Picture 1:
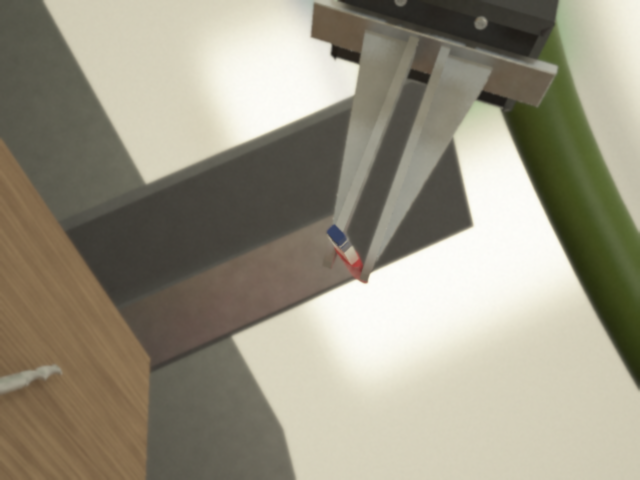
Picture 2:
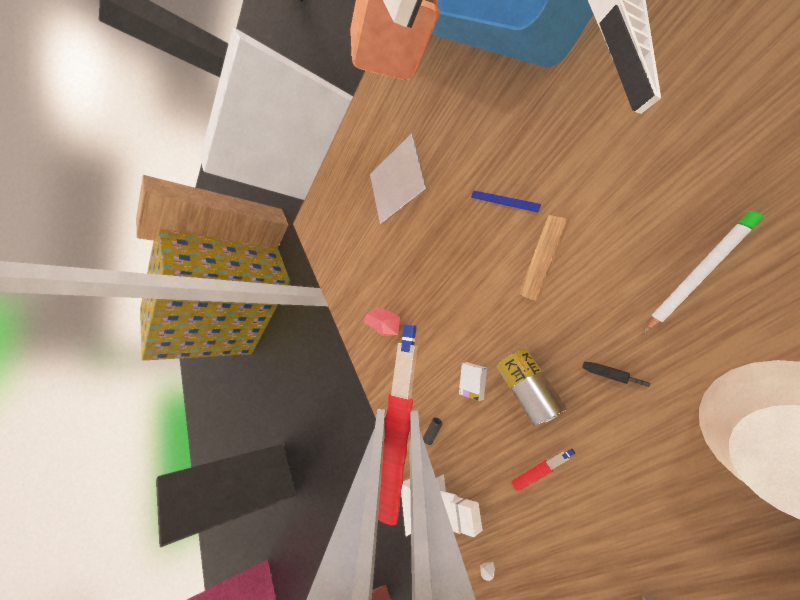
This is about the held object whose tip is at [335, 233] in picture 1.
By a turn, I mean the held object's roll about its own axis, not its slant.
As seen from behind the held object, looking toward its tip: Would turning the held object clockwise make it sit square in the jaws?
yes
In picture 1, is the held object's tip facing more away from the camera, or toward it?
toward
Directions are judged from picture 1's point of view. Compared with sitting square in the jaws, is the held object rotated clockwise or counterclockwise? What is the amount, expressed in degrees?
clockwise, 28 degrees
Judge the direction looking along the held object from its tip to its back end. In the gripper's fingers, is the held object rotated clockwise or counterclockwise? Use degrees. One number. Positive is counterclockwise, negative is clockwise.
-28
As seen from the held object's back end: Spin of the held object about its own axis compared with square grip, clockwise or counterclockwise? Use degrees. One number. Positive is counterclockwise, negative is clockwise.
28
